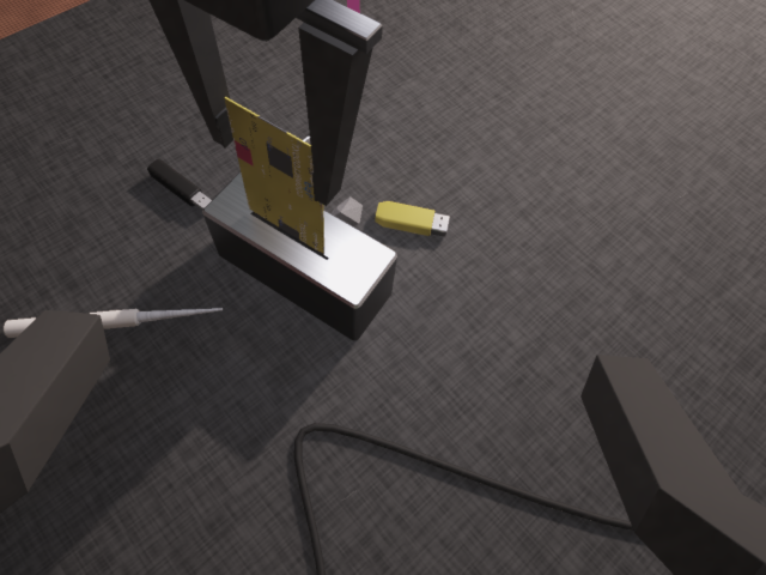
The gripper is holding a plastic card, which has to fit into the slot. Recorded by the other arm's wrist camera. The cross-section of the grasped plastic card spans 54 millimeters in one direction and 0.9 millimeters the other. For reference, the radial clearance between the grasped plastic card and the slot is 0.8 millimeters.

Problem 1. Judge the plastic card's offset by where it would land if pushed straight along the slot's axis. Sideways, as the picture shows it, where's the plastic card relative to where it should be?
Too far left

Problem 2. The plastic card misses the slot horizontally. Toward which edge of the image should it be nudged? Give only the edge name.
right

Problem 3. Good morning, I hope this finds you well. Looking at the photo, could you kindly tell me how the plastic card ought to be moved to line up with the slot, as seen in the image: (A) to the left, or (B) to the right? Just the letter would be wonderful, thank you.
B

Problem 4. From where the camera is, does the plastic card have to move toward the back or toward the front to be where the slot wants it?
front
